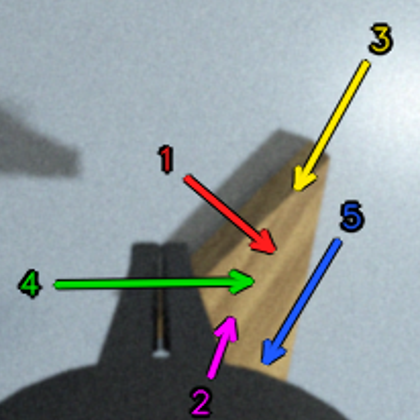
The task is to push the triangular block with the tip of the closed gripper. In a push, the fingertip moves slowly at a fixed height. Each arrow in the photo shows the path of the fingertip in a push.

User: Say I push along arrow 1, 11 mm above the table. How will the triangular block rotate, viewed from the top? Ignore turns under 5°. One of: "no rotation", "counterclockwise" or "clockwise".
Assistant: clockwise
